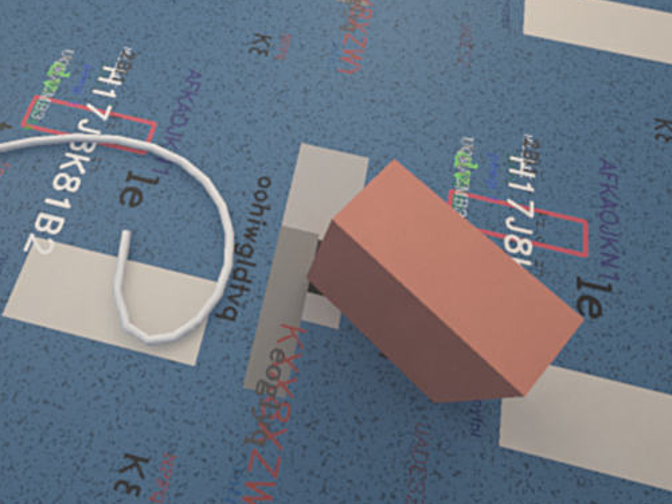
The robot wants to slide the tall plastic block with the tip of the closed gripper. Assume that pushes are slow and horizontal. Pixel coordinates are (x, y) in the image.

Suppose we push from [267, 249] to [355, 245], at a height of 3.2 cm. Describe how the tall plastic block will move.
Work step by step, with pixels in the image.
In the image, it goes mostly right.
The center of mass is at [416, 294].
The push's line passes above the center of mass.
Pushing right, above the center of mass, turns it clockwise.
Answer: It slides, and turns clockwise by about 15° (seen from above).
